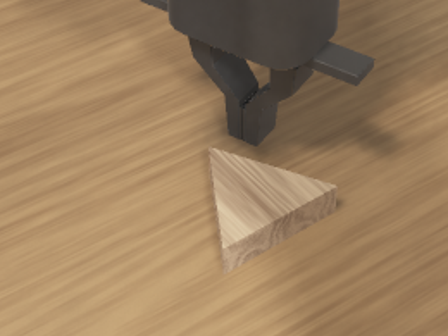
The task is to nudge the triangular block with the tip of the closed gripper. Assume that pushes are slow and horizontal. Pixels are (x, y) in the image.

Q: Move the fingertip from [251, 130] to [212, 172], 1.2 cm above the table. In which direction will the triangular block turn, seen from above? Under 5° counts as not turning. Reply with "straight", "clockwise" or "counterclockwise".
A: counterclockwise
